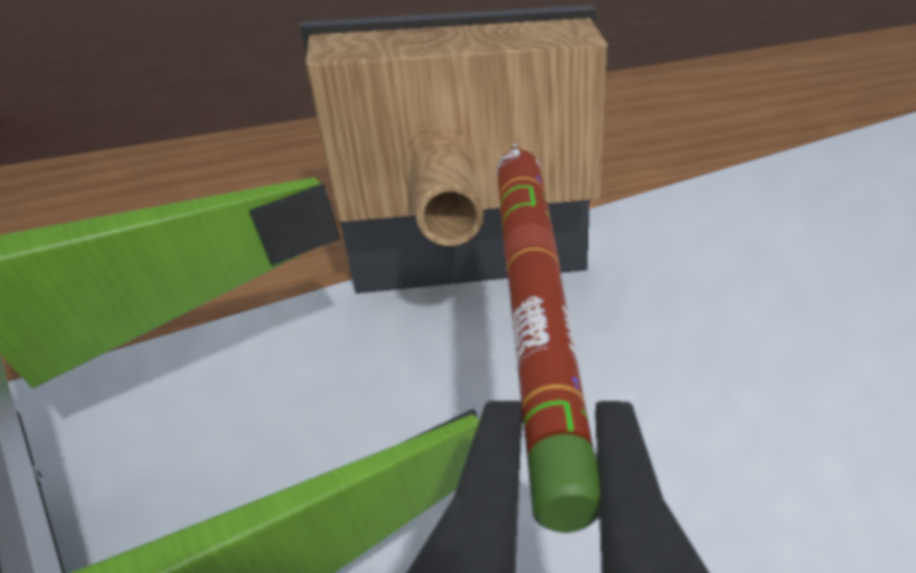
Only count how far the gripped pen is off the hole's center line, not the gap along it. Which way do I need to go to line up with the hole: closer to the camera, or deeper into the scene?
Deeper into the scene.

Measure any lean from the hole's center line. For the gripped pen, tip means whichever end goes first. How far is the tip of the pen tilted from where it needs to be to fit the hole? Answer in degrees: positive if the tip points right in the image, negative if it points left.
+5°

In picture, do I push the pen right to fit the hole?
No
